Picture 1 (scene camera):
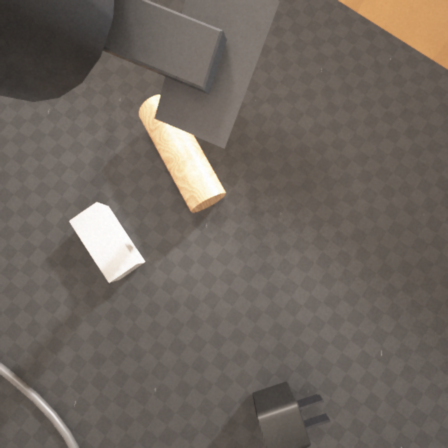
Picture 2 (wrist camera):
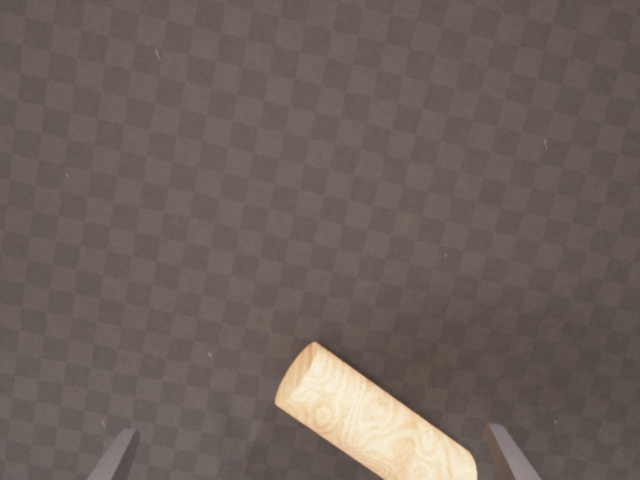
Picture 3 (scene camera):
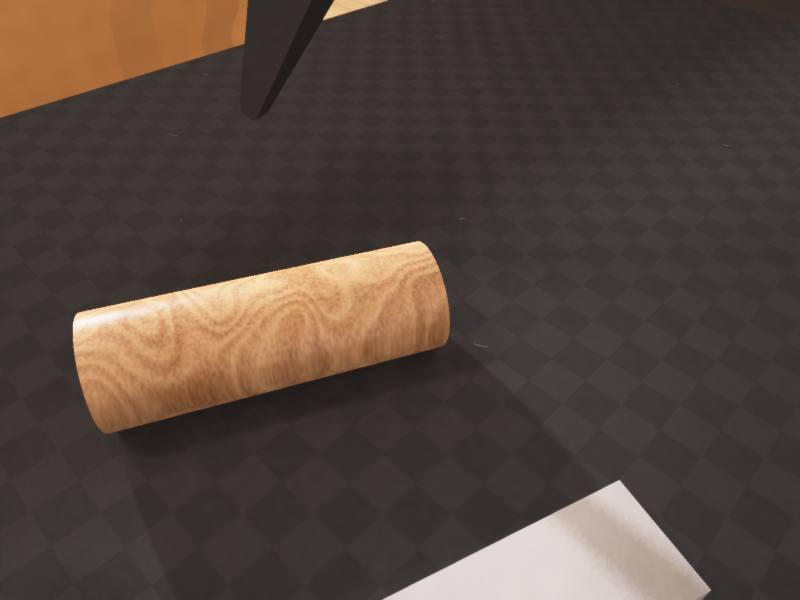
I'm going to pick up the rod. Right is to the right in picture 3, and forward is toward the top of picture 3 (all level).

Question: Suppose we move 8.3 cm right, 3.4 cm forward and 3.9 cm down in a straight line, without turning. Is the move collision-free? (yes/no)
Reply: yes
